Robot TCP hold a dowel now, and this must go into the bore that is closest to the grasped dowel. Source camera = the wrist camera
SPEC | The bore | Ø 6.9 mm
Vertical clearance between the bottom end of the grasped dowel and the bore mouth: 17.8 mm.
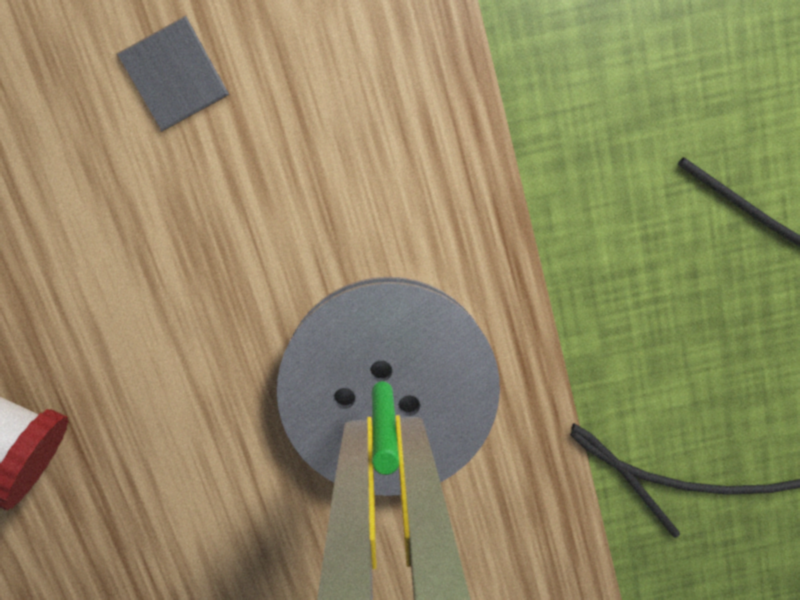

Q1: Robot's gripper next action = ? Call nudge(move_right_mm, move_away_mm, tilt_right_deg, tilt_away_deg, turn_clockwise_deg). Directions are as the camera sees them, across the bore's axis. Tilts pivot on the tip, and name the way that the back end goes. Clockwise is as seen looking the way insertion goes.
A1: nudge(0.0, 0.1, 0, 0, 0)

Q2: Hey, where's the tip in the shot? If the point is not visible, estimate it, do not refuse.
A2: [382, 391]

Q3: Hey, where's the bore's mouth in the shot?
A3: [381, 371]

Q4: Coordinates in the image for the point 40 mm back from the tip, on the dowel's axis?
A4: [385, 454]

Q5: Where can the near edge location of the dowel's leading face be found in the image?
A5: [381, 382]

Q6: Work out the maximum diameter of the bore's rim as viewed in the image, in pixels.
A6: 23 px

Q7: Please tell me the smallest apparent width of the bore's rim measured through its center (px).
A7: 22 px

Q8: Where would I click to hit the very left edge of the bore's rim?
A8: [369, 371]

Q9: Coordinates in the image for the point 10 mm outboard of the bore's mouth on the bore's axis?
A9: [381, 381]

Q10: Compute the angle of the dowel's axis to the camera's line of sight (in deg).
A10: 20 deg

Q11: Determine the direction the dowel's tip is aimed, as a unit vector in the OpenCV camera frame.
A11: [-0.04, -0.21, 0.98]

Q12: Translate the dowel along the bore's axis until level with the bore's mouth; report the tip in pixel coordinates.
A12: [381, 370]

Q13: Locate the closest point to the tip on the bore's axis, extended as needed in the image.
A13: [382, 391]

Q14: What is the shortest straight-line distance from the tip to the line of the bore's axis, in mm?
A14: 0.1 mm
